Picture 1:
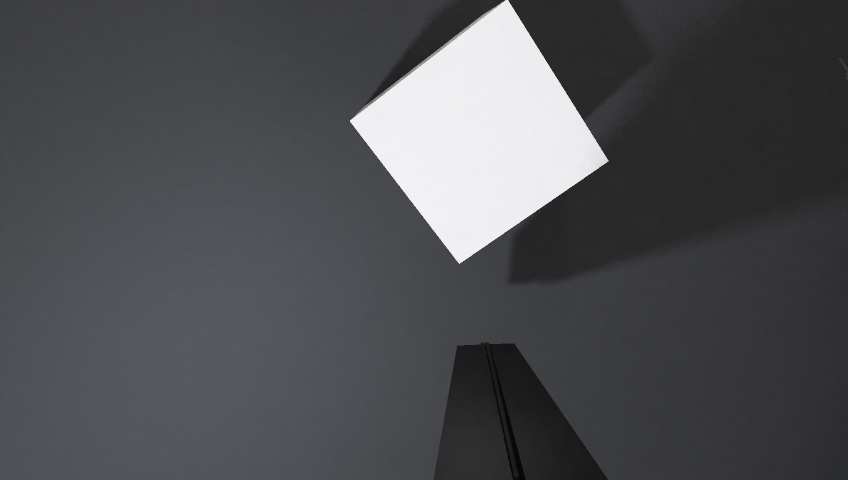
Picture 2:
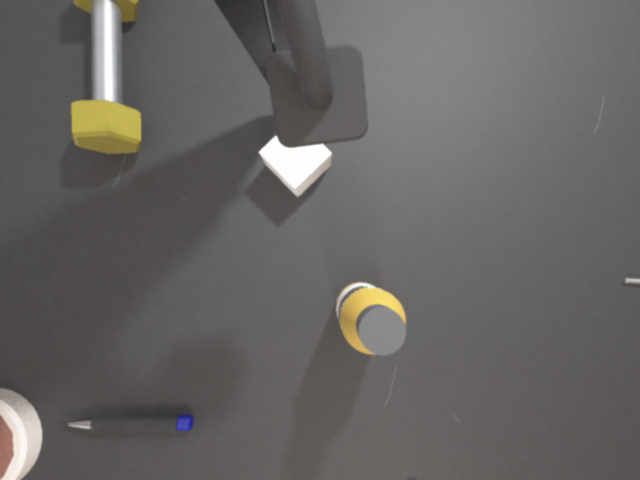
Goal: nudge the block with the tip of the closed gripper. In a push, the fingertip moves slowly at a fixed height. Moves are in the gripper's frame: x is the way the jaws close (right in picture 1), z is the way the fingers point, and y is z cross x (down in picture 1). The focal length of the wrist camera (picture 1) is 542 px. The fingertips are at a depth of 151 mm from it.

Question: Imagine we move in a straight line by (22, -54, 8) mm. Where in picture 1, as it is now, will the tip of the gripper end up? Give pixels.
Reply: (575, 164)

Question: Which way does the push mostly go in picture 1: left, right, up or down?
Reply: up

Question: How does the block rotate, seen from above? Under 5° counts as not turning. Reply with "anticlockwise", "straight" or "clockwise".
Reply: anticlockwise

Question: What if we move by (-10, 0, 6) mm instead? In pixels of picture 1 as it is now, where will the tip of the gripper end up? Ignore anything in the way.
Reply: (446, 350)

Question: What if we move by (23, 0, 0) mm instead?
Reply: (566, 358)

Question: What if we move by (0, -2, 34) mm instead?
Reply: (472, 290)

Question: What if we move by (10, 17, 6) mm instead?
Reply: (512, 392)
